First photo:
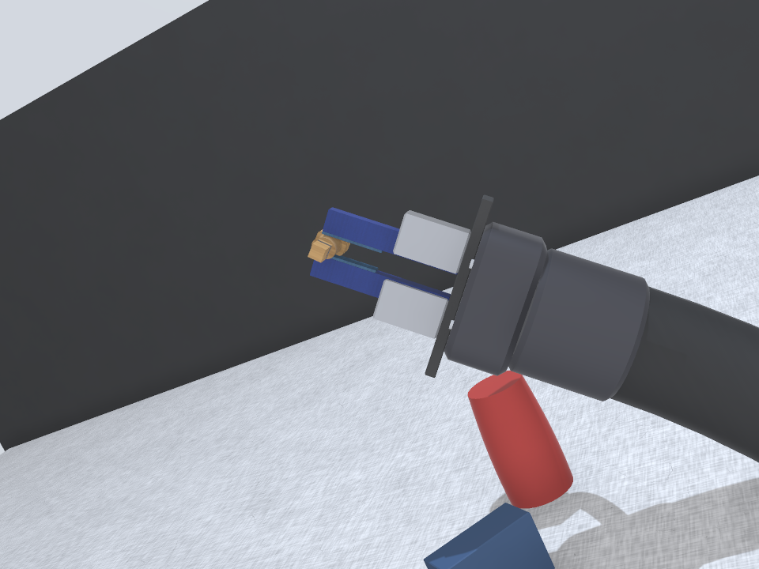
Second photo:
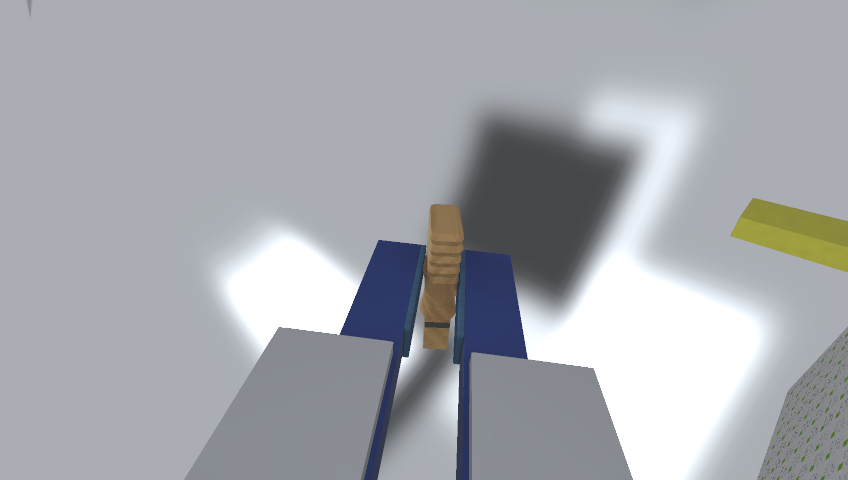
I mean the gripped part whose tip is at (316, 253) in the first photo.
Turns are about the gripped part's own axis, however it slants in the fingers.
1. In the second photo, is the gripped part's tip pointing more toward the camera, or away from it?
Away

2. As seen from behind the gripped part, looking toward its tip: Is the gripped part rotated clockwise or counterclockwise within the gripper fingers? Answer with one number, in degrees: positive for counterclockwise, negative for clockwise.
6

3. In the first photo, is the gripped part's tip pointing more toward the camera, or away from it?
Toward

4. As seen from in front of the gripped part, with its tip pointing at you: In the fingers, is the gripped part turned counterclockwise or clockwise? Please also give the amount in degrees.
Clockwise, 6°
